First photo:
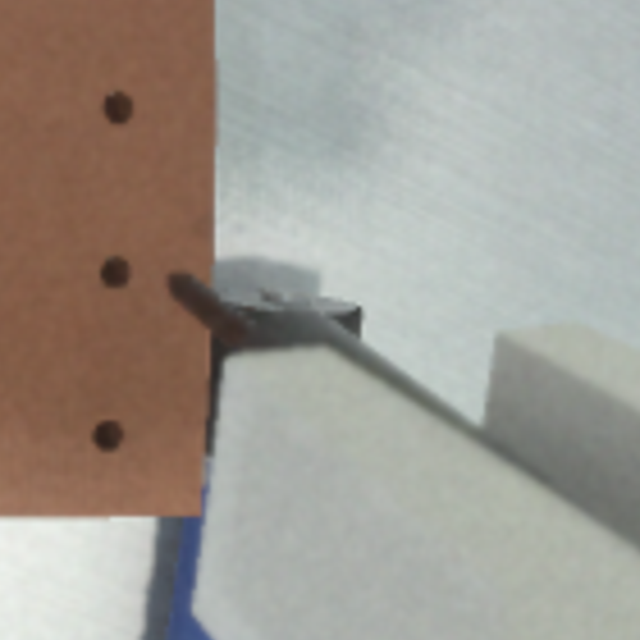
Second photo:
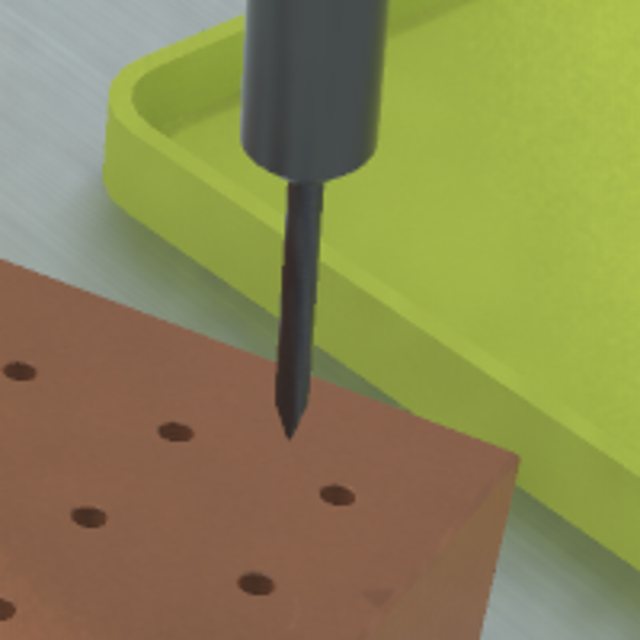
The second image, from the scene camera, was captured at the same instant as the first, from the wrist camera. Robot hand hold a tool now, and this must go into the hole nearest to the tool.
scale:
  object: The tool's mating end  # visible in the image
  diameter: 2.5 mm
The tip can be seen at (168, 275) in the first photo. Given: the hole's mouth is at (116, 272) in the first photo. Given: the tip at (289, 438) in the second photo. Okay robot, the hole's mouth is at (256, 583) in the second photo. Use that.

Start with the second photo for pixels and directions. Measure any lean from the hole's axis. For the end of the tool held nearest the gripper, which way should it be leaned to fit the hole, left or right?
right

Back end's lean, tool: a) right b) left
b

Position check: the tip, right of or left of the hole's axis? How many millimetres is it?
right, 0.6 mm

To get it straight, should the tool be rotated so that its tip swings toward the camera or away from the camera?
Toward the camera
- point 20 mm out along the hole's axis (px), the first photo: (191, 285)
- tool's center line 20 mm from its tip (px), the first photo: (252, 343)
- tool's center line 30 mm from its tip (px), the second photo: (310, 106)
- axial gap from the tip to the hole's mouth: 13.2 mm
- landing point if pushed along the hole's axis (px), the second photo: (264, 582)
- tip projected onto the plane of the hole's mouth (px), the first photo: (121, 267)
